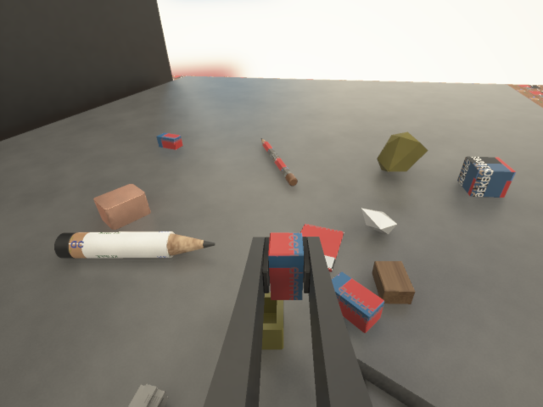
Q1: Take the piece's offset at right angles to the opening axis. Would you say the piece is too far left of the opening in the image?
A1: No
